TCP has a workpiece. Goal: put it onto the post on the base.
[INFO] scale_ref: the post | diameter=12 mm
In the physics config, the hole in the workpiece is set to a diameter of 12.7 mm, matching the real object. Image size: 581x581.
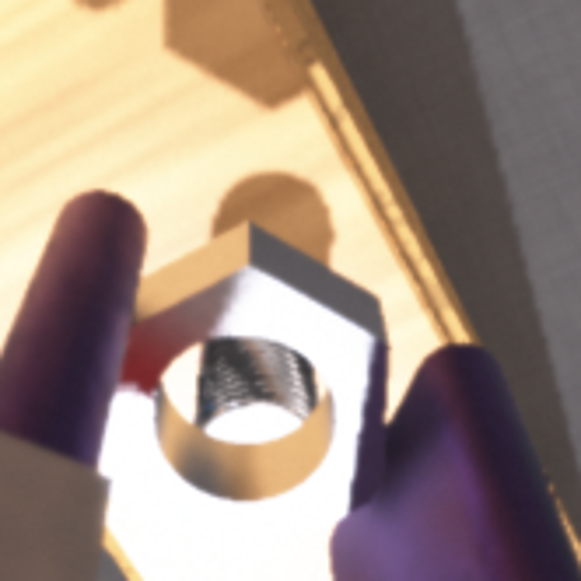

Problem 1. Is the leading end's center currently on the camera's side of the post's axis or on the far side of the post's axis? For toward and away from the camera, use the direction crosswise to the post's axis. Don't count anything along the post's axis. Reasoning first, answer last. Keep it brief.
Leading end at [246, 363], post at [257, 466]
Gap along the axis ≈ 12.1 mm
Pushed straight on, it lands at [246, 307]
Its miss has a component of 158.8 px towards the camera
Scale that way ≈ 11.04 px/mm
Offset = 158.8 / 11.04 = 14.4 mm
Final answer: Camera's side

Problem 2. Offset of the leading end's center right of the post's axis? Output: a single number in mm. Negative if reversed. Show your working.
Leading end at [246, 363], post at [257, 466]
Gap along the axis ≈ 12.1 mm
Pushed straight on, it lands at [246, 307]
Its miss has a component of 10.5 px left
Scale that way ≈ 12.0 px/mm
Offset = 10.5 / 12.0 = 0.9 mm
Final answer: -0.9
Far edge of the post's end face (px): [257, 526]
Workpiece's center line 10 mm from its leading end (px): [244, 419]
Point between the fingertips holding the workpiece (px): [242, 389]
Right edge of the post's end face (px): [325, 466]
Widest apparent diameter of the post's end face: 135 px
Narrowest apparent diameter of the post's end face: 120 px
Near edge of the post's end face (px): [257, 404]
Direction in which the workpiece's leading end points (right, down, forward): [0.00, -0.38, 0.93]
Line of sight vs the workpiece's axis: 22 degrees
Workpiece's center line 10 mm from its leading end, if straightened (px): [246, 418]
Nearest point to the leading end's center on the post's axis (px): [258, 535]
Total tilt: 1 degree
